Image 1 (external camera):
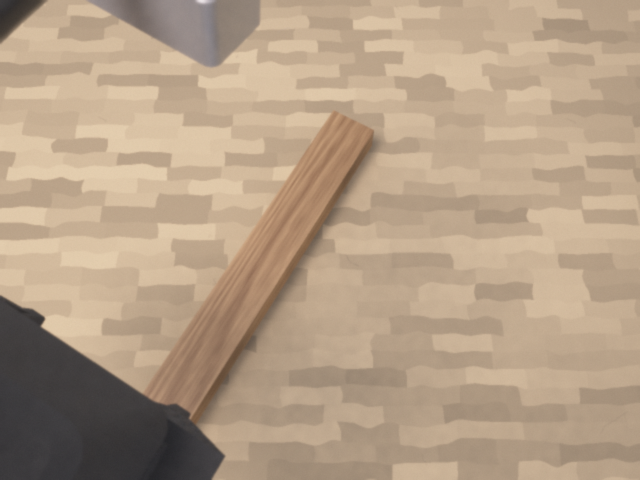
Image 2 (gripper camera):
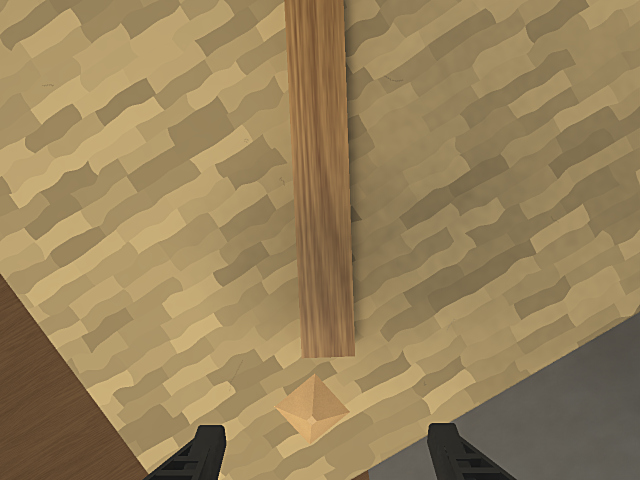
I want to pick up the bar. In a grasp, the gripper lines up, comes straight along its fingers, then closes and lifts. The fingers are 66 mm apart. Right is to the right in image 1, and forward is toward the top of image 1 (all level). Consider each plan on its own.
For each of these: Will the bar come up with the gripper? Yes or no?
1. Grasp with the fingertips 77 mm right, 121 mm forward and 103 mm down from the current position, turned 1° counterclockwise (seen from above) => No
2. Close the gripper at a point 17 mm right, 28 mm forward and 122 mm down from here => Yes
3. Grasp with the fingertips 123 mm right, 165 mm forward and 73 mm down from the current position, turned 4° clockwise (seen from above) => No
